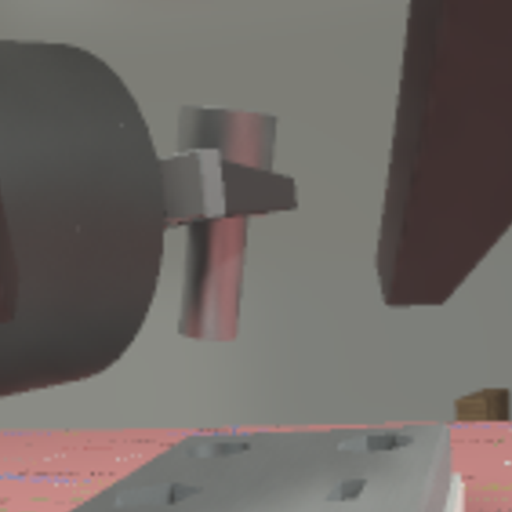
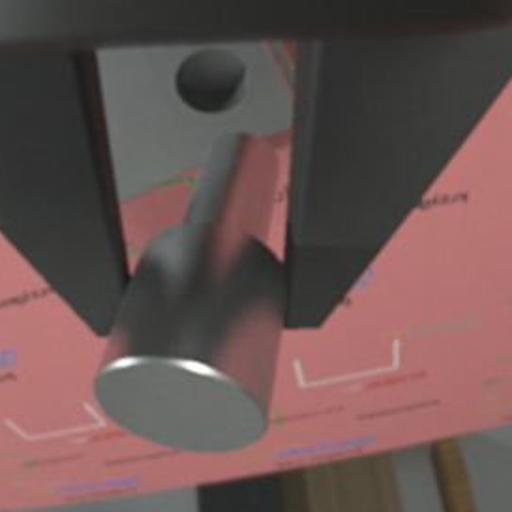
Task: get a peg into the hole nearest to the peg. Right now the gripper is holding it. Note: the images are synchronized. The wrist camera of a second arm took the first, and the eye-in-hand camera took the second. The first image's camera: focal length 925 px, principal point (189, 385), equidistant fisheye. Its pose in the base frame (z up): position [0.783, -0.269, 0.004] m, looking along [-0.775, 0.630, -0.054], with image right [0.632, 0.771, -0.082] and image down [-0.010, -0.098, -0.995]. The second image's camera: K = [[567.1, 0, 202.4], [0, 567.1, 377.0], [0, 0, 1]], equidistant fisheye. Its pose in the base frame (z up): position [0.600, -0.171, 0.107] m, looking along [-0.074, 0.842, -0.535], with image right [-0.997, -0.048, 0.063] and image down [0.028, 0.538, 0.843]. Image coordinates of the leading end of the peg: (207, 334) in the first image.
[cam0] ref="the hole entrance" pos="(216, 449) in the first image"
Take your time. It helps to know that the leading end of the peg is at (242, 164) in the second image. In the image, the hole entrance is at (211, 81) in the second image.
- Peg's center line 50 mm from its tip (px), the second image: (197, 339)
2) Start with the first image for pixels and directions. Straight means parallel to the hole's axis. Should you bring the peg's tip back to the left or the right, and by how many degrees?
The right, 11°
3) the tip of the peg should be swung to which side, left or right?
right
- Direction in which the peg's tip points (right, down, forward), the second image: [0.20, -0.83, 0.53]
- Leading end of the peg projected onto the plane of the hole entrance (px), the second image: (232, 102)
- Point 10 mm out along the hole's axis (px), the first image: (213, 415)
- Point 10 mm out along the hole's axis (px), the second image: (213, 97)
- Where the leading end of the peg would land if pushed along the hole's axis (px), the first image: (218, 443)
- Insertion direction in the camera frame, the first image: [0.11, 0.99, 0.13]
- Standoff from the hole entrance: 32.1 mm
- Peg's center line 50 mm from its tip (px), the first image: (223, 160)
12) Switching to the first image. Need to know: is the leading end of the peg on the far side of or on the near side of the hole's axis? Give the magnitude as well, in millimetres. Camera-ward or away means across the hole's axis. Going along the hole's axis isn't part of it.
Far side, 8.5 mm
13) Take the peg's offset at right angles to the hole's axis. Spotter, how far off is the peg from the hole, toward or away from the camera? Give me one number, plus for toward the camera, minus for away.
-8.5 mm
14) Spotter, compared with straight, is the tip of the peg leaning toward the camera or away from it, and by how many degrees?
Away from the camera, 7°
